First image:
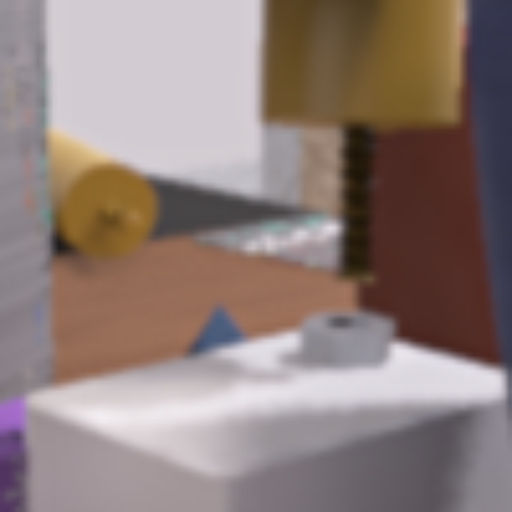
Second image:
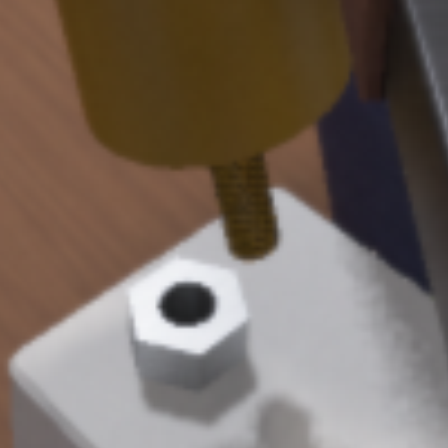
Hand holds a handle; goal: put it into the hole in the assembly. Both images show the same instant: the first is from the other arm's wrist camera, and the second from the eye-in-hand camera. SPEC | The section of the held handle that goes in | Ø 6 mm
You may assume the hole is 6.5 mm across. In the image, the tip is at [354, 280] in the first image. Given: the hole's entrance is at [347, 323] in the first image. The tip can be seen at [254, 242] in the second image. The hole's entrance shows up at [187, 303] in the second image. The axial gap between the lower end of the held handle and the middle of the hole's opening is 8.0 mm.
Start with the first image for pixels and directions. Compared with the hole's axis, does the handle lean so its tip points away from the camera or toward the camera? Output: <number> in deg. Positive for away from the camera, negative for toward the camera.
-12
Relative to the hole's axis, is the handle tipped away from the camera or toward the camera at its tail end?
away
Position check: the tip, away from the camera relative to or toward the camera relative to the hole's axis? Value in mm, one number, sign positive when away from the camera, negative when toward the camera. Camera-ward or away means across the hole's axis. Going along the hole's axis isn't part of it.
-7
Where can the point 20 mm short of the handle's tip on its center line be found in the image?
[357, 136]
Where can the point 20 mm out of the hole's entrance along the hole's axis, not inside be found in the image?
[350, 186]
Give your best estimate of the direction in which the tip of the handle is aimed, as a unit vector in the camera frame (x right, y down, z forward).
[-0.01, 1.00, 0.05]
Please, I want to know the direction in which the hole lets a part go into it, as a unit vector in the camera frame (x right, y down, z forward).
[0.01, 0.97, 0.25]
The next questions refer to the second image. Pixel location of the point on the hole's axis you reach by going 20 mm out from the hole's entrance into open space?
[190, 153]
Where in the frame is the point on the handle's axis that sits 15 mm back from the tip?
[229, 128]
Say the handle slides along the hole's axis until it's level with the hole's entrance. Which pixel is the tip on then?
[252, 300]
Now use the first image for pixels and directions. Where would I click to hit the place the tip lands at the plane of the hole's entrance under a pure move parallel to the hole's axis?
[352, 335]
